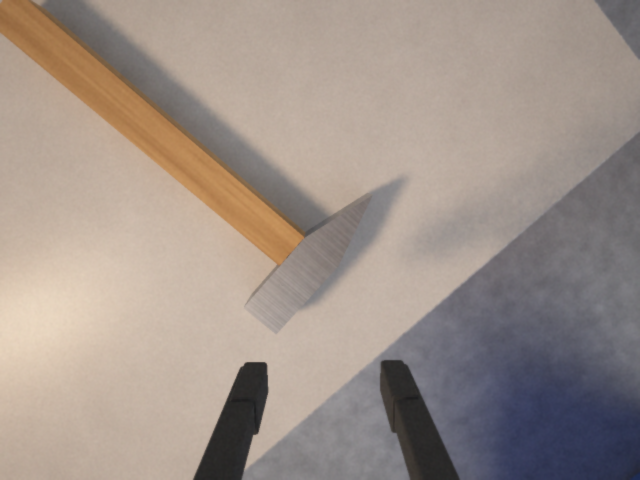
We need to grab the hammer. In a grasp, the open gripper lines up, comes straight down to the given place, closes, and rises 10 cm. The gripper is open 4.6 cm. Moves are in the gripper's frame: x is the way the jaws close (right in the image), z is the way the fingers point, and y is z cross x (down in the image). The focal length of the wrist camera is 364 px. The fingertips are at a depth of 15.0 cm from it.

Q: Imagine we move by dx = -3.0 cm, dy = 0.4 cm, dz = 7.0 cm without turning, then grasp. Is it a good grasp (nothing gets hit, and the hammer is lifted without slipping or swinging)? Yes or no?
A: No
